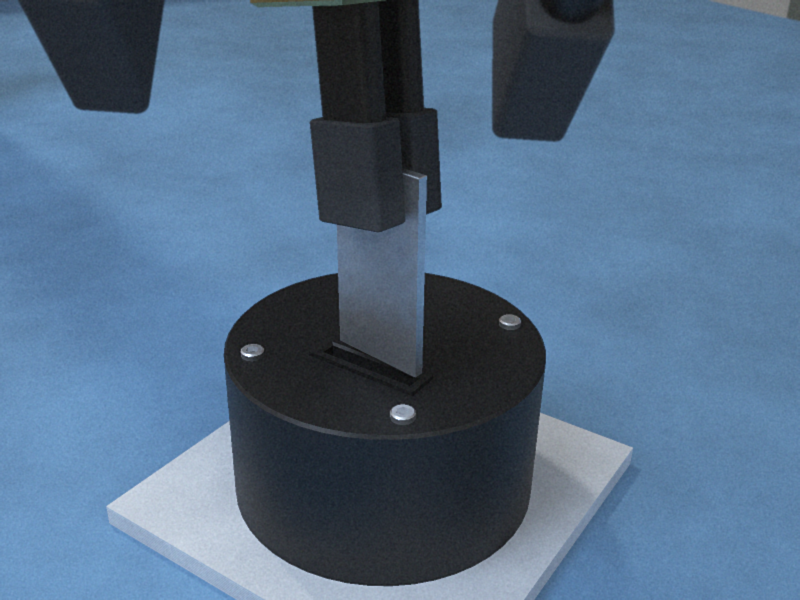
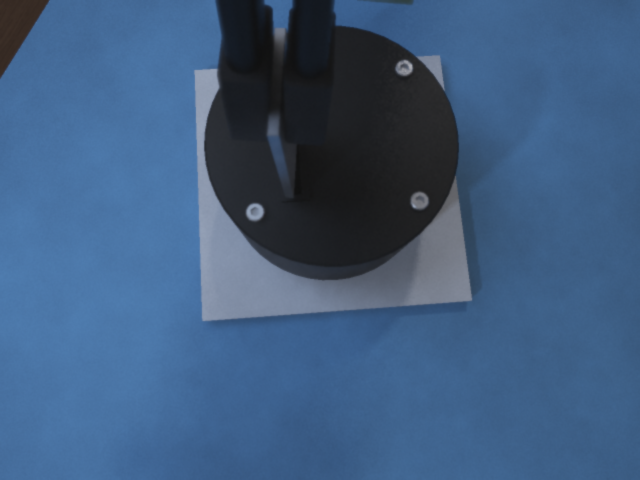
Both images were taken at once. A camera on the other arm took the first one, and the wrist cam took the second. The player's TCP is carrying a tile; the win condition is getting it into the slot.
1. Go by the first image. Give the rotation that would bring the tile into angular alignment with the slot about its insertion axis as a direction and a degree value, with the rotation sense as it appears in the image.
anticlockwise 7 deg
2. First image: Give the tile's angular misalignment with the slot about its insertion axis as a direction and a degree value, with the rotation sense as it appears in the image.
clockwise 7 deg
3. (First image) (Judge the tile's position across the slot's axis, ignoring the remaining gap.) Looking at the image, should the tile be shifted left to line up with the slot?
Yes
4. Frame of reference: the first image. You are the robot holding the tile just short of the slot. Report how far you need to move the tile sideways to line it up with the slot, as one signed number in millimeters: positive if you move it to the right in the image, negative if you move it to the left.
-2.7 mm
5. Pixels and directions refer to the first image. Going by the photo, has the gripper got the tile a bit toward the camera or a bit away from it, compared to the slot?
A bit toward the camera, 2.2 mm.
